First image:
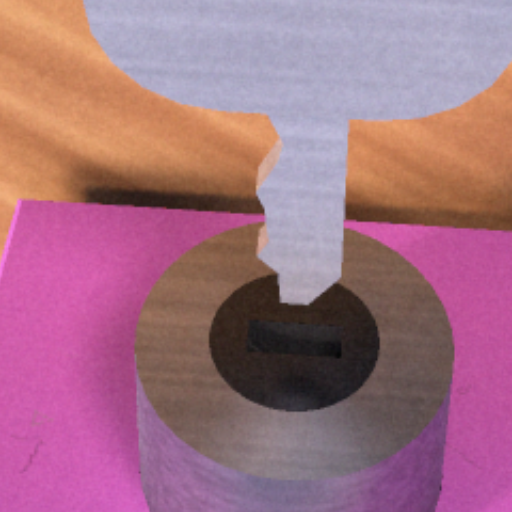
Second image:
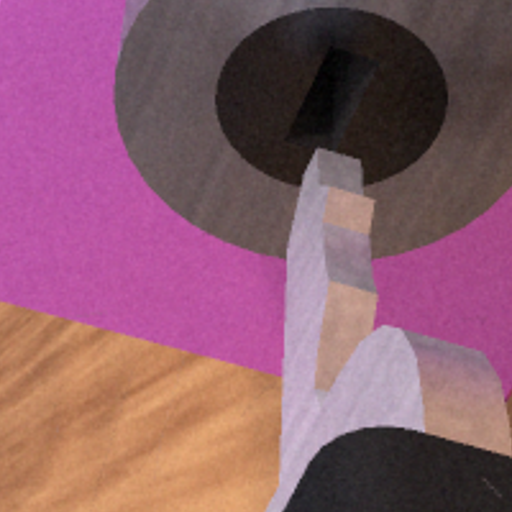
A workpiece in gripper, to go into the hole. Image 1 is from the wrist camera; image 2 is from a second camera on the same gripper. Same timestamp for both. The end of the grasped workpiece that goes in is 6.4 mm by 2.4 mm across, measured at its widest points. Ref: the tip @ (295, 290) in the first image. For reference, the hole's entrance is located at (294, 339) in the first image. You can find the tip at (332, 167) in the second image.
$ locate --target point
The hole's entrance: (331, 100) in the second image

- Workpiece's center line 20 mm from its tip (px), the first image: (301, 77)
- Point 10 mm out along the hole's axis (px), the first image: (297, 241)
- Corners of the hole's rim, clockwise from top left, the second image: (330, 45), (380, 60), (333, 154), (284, 140)
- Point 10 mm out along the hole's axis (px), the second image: (332, 238)
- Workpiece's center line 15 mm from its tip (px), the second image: (331, 405)
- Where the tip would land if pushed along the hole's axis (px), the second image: (332, 100)
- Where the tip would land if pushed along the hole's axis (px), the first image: (293, 338)
